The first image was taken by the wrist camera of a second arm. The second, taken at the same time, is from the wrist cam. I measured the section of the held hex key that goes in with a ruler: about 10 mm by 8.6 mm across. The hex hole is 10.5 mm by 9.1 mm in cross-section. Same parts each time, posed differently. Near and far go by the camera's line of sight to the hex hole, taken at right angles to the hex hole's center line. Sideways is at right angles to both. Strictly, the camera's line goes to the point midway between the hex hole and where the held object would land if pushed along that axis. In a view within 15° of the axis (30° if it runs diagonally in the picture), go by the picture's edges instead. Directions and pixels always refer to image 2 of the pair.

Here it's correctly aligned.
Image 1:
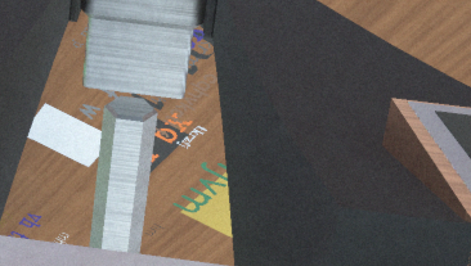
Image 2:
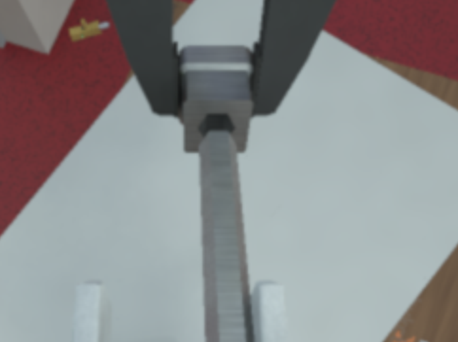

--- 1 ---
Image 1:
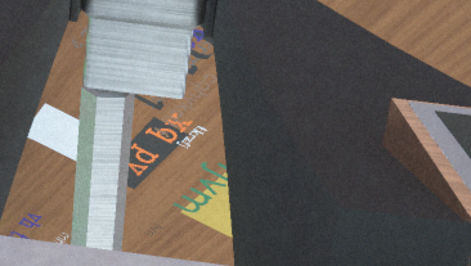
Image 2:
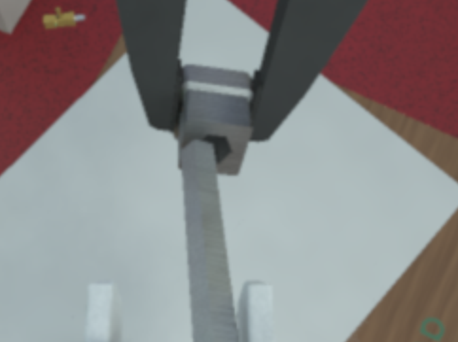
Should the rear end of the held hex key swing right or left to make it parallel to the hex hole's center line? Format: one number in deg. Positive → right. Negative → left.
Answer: -2
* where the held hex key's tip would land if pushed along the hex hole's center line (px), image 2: [197, 146]
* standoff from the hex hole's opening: 3 mm

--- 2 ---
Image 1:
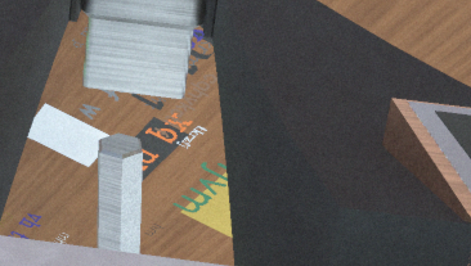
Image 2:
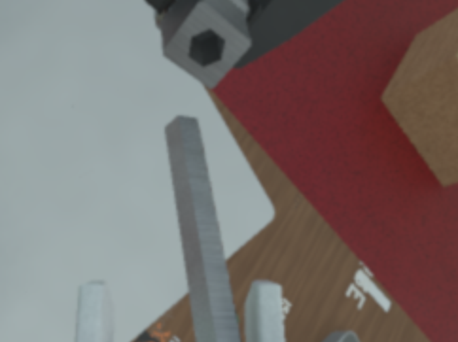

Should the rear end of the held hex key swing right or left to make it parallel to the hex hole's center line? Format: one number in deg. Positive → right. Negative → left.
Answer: -3
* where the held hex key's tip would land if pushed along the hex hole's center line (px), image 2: [177, 76]
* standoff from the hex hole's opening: 21 mm

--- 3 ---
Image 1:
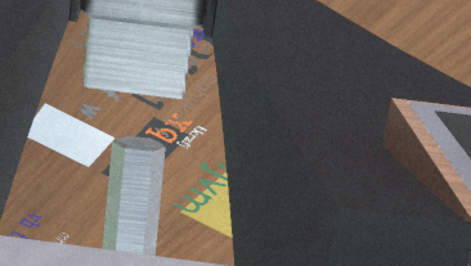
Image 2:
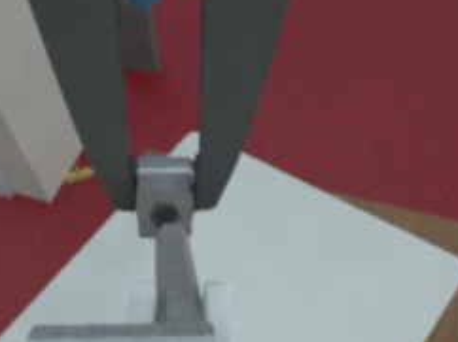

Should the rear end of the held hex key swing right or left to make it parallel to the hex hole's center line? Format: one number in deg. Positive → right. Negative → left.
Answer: -1
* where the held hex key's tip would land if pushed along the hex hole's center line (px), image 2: [171, 214]
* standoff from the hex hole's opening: 14 mm

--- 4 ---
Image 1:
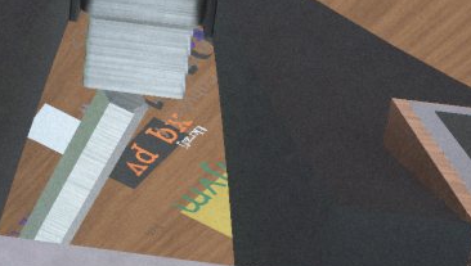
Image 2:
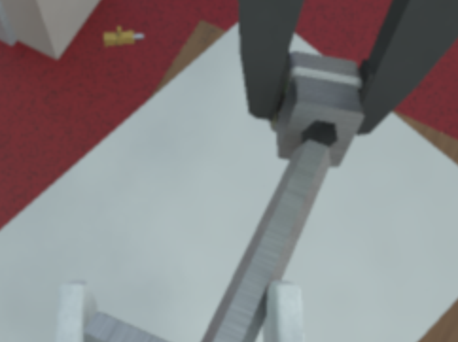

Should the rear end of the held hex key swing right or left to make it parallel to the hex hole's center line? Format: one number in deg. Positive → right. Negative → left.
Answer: +20
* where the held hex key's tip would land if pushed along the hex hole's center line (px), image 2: [311, 142]
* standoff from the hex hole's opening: 5 mm

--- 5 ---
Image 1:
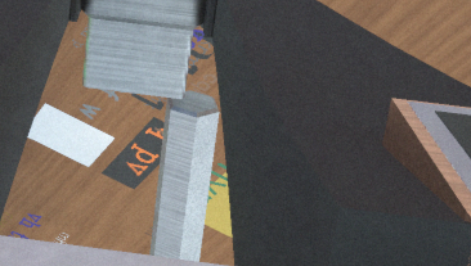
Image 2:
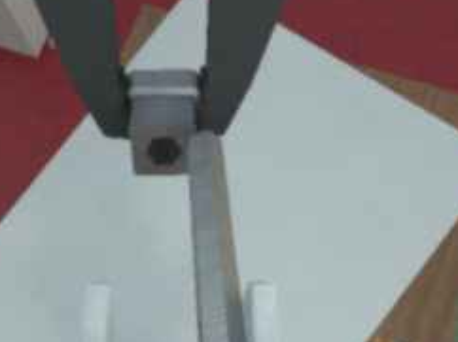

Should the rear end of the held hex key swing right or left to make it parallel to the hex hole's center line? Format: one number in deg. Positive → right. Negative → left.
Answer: -1
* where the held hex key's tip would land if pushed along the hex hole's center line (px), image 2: [203, 139]
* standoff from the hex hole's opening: 2 mm
